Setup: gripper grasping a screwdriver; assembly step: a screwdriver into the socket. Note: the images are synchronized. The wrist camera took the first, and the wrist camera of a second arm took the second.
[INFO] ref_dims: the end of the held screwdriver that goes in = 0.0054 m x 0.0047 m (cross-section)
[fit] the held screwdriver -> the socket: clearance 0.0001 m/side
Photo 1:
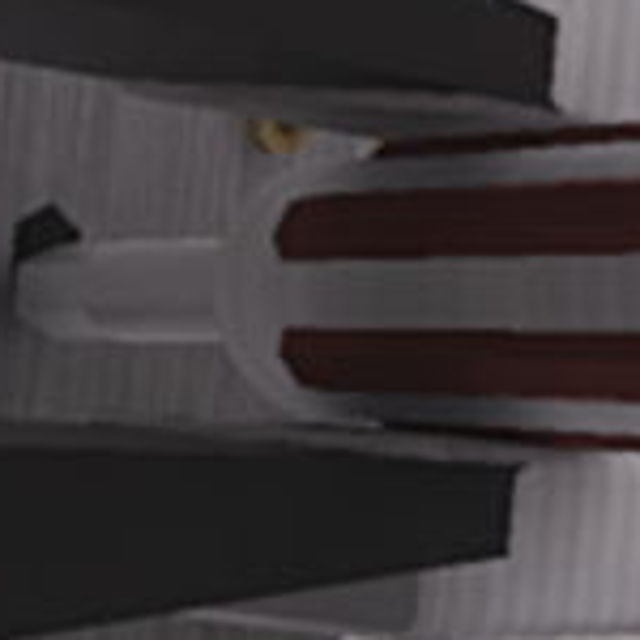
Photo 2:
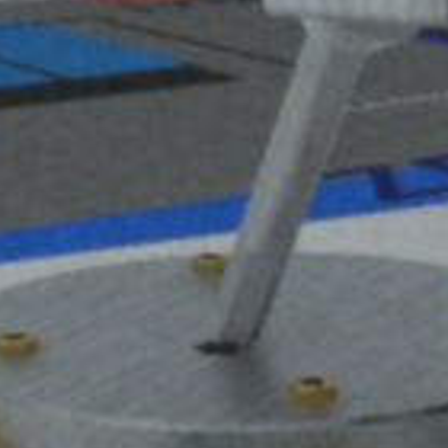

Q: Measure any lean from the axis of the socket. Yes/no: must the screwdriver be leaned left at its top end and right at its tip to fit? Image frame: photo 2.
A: yes

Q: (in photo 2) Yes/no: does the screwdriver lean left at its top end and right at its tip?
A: no

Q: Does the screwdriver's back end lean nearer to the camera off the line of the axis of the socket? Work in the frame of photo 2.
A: yes

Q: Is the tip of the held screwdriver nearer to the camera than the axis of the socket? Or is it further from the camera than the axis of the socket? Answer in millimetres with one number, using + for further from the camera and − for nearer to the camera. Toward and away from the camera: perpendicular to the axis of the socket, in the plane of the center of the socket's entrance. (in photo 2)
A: 1.9

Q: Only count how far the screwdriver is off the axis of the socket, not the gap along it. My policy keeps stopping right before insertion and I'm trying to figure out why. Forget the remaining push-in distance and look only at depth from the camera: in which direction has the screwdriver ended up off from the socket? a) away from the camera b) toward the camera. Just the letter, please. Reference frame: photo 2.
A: a
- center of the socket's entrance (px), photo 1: x=46, y=251
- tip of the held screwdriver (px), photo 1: x=55, y=291
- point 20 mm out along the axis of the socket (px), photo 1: x=323, y=272
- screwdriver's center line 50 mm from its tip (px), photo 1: x=493, y=288
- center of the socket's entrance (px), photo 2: x=221, y=347
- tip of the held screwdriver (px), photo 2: x=232, y=332
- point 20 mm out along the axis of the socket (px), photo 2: x=215, y=138
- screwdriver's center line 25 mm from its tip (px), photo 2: x=315, y=101
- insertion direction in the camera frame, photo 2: [0.01, 0.91, 0.41]
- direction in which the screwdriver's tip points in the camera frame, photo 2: [-0.33, 0.75, 0.57]
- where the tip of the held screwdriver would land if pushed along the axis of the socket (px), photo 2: x=233, y=342
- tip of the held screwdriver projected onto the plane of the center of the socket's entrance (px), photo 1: x=42, y=290

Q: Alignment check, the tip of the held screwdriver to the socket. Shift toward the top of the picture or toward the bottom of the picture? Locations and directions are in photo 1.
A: up

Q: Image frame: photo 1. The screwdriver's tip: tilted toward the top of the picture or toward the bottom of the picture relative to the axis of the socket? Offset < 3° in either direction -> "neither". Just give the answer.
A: neither

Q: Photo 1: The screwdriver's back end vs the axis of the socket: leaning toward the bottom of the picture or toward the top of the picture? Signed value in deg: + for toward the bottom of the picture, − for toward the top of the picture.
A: -2
